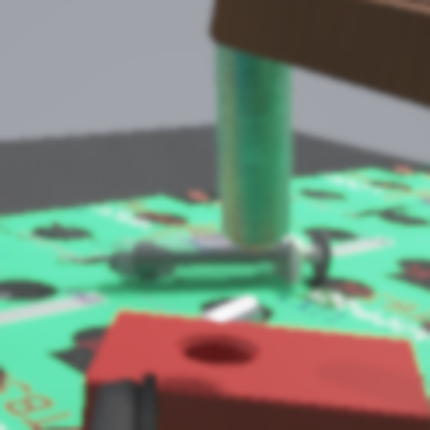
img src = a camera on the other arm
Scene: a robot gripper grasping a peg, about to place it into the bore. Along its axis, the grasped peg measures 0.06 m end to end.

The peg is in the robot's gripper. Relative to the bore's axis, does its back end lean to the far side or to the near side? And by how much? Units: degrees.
near side, 13 degrees
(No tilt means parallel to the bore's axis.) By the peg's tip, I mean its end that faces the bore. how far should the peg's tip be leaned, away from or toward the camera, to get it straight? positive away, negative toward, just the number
-13°
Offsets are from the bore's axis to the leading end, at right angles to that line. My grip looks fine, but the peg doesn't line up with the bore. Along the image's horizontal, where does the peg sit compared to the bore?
To the right of it.
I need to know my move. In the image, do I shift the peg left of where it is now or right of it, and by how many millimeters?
Left of it, 5.0 mm
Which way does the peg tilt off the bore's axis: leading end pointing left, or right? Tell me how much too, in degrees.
right, 6 degrees
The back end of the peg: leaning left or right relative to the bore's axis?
left
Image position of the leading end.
[256, 239]
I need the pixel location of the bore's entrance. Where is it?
[218, 348]
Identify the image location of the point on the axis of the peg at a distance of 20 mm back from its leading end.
[254, 135]
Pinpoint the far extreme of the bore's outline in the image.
[219, 336]
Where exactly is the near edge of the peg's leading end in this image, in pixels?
[255, 250]
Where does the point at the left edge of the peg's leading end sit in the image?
[232, 239]
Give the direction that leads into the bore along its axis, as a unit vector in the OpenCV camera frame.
[-0.07, 0.96, 0.26]
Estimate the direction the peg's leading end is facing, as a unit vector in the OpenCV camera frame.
[0.04, 0.89, 0.46]
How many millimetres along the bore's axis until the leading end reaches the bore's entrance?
21.3 mm
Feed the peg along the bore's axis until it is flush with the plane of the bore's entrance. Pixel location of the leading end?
[245, 350]
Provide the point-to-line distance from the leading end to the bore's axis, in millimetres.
5.0 mm
